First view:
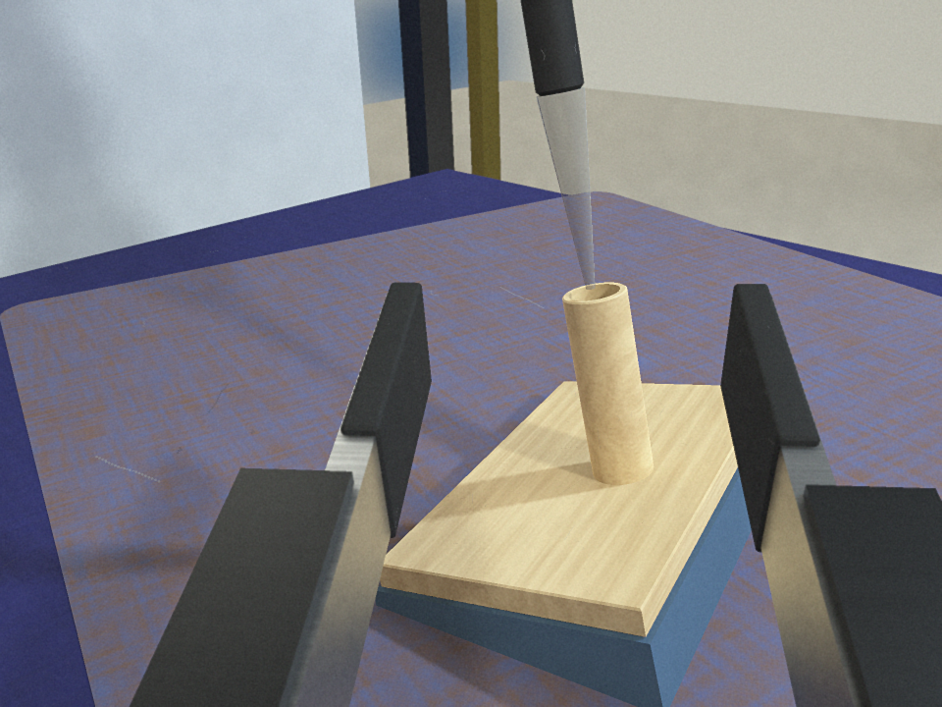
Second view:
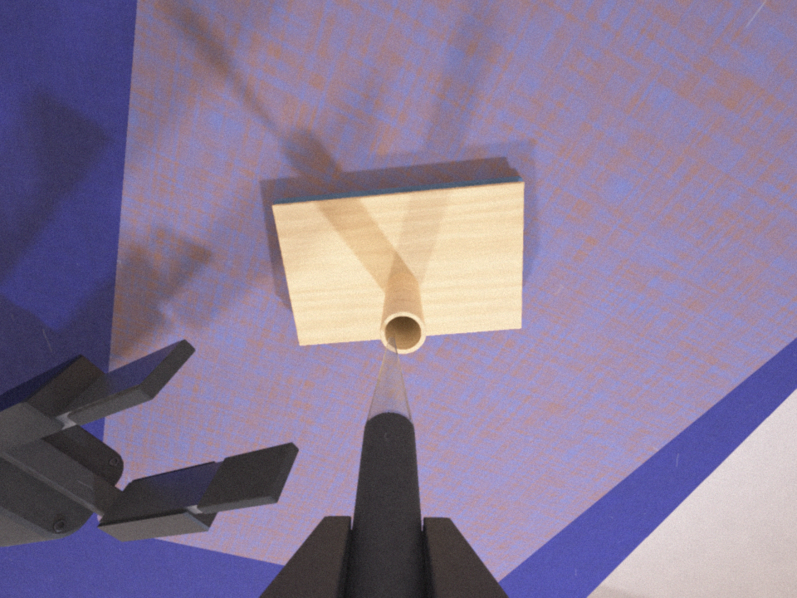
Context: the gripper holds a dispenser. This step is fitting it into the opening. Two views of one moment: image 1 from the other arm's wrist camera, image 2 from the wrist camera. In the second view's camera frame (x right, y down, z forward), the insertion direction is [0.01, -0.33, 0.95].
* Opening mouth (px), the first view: (594, 292)
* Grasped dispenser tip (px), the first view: (590, 288)
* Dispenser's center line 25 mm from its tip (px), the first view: (575, 193)
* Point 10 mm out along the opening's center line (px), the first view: (588, 256)
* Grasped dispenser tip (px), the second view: (391, 339)
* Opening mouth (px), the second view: (402, 333)
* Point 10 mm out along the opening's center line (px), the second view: (402, 345)
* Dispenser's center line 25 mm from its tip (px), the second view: (390, 375)
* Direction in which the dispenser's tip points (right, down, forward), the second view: [-0.01, -0.33, 0.95]
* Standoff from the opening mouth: 2.5 mm
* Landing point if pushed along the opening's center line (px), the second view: (391, 336)
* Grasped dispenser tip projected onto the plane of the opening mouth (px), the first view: (592, 297)

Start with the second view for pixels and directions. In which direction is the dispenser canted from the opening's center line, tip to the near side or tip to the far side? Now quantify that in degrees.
0 degrees

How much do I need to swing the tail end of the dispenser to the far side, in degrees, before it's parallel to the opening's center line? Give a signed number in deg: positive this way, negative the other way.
0

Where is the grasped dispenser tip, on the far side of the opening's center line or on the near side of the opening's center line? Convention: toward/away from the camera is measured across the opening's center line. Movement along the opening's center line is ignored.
Far side

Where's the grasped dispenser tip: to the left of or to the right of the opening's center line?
Left

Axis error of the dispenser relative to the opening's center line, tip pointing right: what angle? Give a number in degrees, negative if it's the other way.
-1

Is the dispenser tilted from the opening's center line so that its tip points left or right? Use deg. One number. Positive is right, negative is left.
-1

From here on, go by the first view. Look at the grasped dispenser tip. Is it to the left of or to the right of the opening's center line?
Left

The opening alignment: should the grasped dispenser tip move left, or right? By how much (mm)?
0.8 mm right

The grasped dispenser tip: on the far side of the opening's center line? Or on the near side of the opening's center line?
Near side
